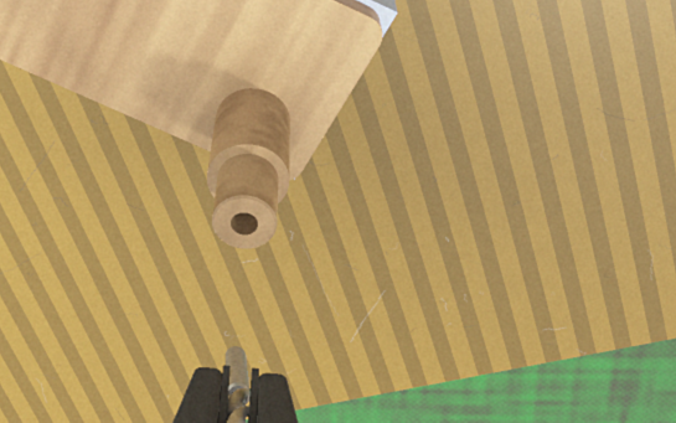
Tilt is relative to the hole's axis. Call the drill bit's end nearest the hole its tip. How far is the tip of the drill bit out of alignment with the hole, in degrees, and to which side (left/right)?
2 degrees, left
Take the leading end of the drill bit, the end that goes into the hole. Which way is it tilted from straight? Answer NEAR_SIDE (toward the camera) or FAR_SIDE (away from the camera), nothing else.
FAR_SIDE
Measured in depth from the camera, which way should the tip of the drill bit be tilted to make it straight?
Toward the camera
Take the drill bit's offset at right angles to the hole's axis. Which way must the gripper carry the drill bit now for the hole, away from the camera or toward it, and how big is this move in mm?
Toward the camera, 7.4 mm.
